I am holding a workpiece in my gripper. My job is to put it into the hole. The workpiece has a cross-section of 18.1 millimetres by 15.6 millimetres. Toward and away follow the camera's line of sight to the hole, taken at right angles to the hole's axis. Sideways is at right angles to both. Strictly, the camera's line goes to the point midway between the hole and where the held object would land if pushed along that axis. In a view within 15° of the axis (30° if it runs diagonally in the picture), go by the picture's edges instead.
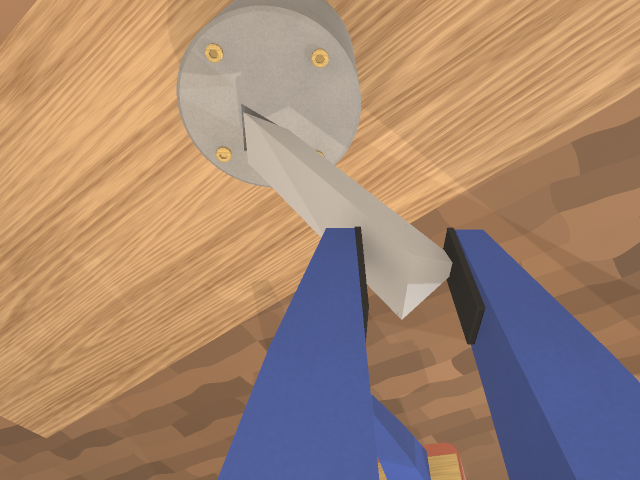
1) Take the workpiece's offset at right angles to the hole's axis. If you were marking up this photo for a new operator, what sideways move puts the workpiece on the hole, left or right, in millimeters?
Left, 2 mm
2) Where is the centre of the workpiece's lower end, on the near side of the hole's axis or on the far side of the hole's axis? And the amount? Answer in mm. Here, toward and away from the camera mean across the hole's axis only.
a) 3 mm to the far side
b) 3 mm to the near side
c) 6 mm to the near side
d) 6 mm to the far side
c
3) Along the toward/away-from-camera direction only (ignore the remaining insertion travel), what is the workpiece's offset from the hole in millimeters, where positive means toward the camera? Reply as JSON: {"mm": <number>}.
{"mm": 6}
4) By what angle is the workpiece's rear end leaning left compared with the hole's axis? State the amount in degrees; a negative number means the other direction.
-29
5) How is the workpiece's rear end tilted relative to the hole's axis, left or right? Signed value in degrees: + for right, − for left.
29
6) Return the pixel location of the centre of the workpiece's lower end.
(260, 135)
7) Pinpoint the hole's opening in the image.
(257, 128)
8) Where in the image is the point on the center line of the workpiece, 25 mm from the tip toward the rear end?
(295, 165)
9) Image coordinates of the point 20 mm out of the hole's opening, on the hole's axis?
(249, 151)
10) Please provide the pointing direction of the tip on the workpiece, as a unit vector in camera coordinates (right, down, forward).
[-0.52, -0.52, 0.68]
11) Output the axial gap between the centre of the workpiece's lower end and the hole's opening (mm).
17
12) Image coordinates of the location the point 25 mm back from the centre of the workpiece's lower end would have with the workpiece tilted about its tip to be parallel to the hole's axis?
(249, 169)
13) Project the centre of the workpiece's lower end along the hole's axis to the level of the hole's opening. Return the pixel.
(266, 116)
